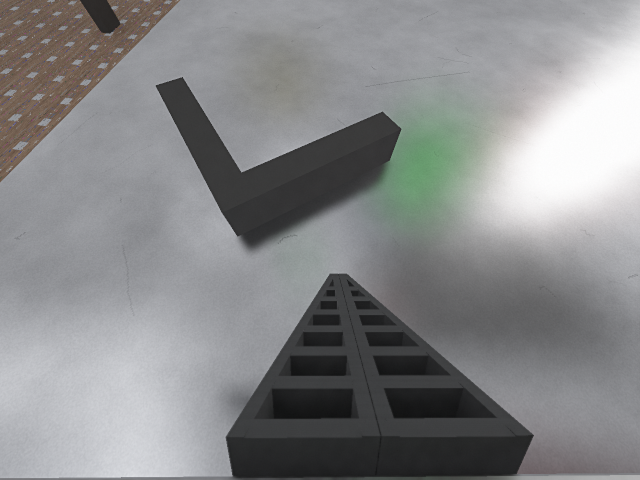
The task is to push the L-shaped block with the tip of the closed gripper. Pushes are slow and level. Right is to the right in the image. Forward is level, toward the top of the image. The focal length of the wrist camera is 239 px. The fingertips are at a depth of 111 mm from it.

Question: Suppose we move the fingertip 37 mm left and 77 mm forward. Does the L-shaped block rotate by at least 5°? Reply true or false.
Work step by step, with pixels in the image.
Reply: The push goes from (338, 282) to (273, 158).
In the image, it goes mostly up.
The center of mass is at (260, 157). Projected to the push's height, it's at (262, 164).
The push's line passes right of the center of mass.
Pushing up, right of the center of mass, turns it counterclockwise.
Answer: true
